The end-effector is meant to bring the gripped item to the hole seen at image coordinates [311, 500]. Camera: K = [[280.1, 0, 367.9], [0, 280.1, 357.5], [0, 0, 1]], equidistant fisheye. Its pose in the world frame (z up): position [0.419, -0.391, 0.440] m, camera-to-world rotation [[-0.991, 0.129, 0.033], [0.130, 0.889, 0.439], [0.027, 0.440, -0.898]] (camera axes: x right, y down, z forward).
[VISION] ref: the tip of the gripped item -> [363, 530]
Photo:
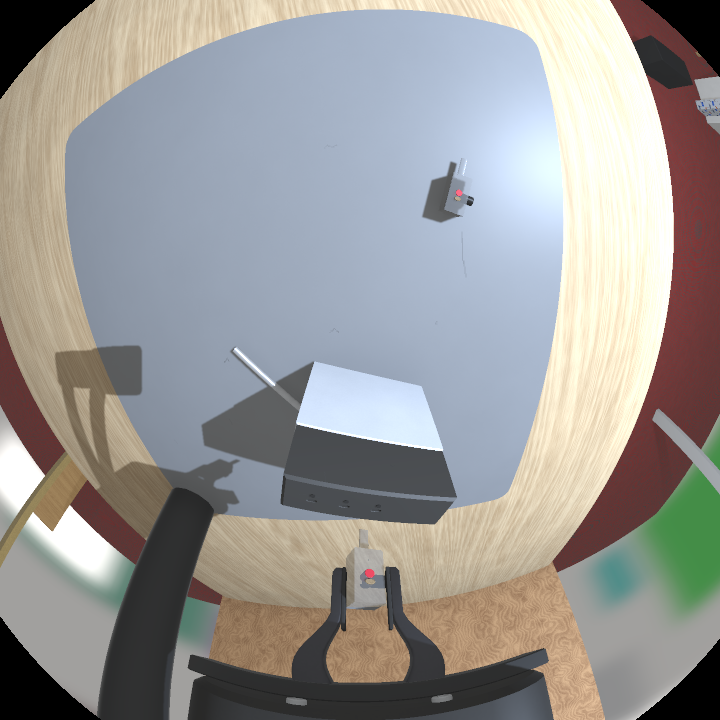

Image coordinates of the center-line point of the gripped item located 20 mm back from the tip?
[364, 573]

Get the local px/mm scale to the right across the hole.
2.5

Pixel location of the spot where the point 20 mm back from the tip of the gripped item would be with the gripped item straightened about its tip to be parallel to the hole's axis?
[364, 574]

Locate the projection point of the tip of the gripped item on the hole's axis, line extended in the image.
[309, 514]

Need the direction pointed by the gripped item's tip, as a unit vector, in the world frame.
[0.00, 0.03, -1.00]

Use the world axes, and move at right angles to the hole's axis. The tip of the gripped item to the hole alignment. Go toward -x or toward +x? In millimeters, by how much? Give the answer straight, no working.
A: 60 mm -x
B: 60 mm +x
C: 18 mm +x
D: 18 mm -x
C

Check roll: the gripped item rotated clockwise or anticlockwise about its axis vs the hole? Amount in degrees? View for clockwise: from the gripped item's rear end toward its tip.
Unclear from this view: probably between 38° clockwise and 8° anticlockwise. I'd look again from closer, or from another side.

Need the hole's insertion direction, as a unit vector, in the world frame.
[0.00, 0.00, -1.00]

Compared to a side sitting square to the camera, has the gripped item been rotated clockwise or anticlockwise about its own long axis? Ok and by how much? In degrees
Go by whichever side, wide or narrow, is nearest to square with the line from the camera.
Hard to tell from this view: probably between 42° clockwise and 4° anticlockwise. A closer look or another angle would help.

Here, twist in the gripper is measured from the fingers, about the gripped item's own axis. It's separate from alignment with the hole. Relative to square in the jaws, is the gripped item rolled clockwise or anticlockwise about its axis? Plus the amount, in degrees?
Can't tell exactly from this view: probably between 59° clockwise and 13° clockwise. I'd look again from closer, or from another side.

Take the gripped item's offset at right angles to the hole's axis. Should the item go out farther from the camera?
No

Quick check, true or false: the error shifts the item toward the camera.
False

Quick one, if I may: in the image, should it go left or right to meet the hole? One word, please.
left

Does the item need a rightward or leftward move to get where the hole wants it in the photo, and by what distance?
Leftward, 21 mm

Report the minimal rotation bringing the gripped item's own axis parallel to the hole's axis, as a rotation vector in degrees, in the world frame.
[-2, 0, 0]
